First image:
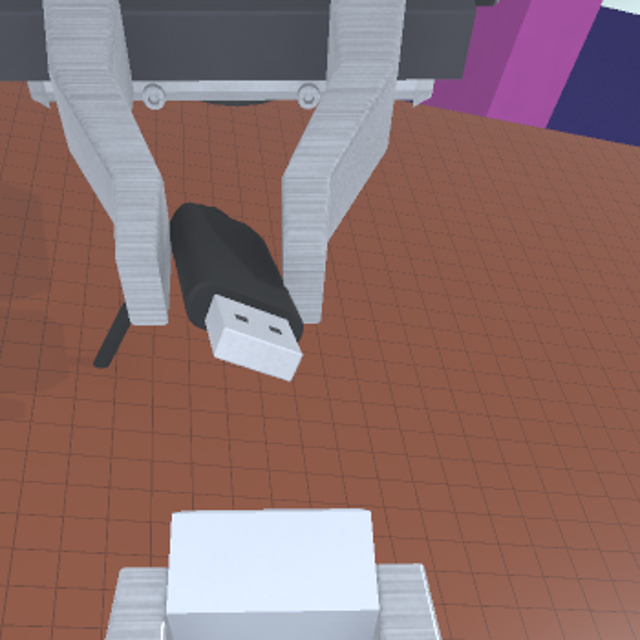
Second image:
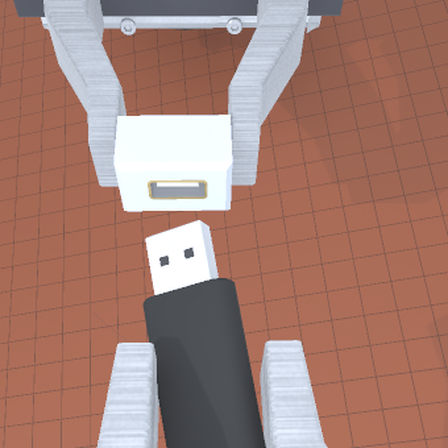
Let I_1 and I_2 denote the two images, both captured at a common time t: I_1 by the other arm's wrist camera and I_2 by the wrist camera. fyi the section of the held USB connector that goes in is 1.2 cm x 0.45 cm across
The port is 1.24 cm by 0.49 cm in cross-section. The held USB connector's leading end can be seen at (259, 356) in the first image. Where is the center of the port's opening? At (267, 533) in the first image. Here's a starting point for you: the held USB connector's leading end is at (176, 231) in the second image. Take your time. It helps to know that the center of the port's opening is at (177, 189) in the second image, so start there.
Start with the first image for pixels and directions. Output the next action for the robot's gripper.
Tilt the held USB connector's rear end 9.0 deg right and 18.7 deg to the near side, pivoting on its tip. Turn it 25.3 deg clockwise, as seen from its rear end. Move the held USB connector 1 mm right and 12 mm to the far side. Then guide it straight in.
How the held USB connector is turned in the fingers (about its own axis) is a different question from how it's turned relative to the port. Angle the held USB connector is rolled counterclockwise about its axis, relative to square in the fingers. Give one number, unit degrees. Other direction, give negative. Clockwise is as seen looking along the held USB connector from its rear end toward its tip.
23.8
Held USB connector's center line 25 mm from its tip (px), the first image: (234, 287)
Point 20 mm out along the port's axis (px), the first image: (265, 422)
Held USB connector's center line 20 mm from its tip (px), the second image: (194, 331)
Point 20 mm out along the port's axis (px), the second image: (176, 261)
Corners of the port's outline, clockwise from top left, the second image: (150, 182), (204, 181), (204, 196), (152, 197)
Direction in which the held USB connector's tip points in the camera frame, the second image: [-0.18, -0.98, 0.13]
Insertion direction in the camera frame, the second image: [-0.02, -0.90, 0.44]
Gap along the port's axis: 22 mm
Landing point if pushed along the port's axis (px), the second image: (178, 149)
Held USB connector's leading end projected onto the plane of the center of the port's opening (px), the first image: (259, 481)
